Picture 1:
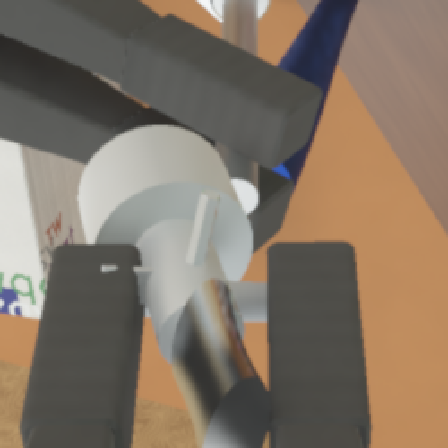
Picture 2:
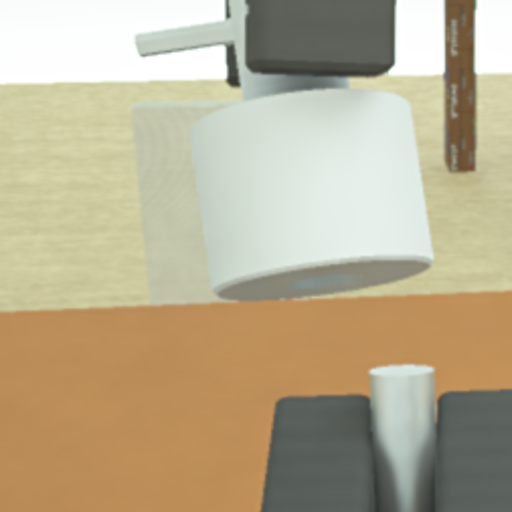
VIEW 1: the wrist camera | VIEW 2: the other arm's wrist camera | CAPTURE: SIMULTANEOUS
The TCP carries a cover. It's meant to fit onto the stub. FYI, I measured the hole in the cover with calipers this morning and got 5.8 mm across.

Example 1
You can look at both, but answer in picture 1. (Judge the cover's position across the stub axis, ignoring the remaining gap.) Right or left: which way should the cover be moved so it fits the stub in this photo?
right
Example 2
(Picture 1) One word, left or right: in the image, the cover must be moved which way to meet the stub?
right
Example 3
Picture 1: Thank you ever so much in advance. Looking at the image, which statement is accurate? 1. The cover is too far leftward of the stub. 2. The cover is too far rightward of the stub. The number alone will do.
1
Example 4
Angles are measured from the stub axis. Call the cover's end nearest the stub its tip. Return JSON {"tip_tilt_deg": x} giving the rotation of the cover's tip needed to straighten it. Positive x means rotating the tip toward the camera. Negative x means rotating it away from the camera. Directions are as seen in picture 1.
{"tip_tilt_deg": 5}
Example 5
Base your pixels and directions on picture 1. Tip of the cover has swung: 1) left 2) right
1
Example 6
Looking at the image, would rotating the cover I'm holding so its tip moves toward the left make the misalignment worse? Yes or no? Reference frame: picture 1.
Yes
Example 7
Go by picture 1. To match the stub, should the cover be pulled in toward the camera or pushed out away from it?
Pushed out
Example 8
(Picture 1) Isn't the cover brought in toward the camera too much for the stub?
Yes
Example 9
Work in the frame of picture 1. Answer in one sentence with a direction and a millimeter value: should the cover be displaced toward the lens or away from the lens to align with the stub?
It should be displaced 6 mm away from the lens.
